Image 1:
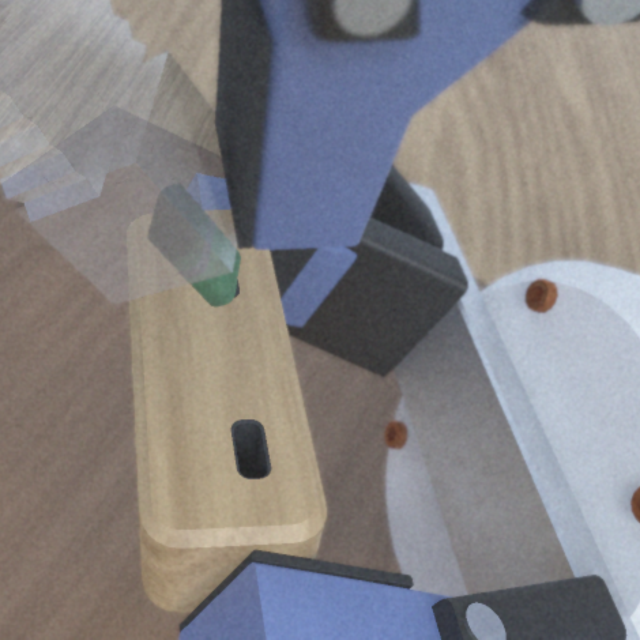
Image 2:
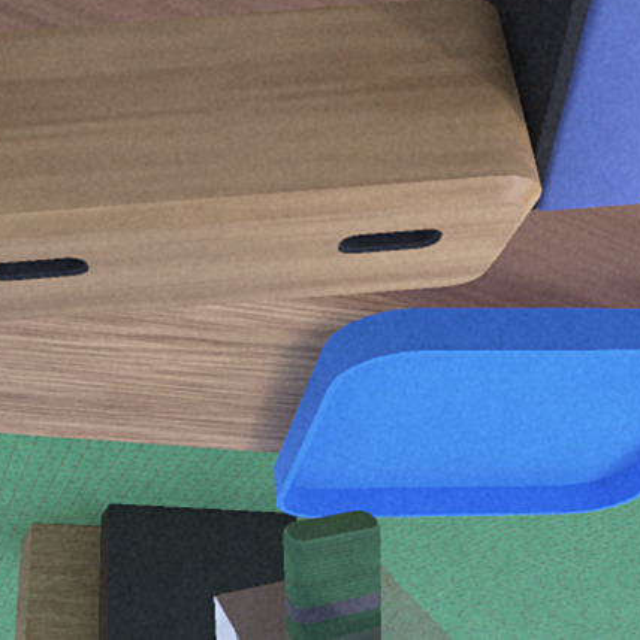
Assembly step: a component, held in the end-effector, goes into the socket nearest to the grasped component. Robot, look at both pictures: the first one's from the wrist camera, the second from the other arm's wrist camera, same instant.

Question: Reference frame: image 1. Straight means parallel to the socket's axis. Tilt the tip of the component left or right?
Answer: Left
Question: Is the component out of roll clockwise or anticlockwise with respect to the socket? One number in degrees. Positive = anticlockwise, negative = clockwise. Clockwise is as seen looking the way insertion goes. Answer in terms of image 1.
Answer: -17
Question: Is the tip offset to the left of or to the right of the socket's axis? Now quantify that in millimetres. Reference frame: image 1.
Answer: left, 4 mm
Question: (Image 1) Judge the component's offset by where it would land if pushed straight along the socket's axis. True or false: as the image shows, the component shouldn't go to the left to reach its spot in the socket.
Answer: True
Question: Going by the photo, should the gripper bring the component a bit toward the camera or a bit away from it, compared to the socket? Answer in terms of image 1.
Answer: A bit toward the camera, 6 mm.
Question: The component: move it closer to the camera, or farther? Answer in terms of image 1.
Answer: Closer
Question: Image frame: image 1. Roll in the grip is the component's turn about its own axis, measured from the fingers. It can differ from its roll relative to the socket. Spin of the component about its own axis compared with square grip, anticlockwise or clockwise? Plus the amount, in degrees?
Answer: clockwise, 17°
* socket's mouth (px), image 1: (250, 448)
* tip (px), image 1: (226, 280)
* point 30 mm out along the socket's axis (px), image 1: (277, 239)
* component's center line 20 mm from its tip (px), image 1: (100, 138)
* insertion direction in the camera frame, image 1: [0.02, 0.71, 0.70]
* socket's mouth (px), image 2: (389, 241)
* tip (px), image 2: (331, 524)
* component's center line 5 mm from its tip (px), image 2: (333, 592)
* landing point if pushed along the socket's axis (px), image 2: (299, 263)
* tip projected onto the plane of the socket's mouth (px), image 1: (217, 400)
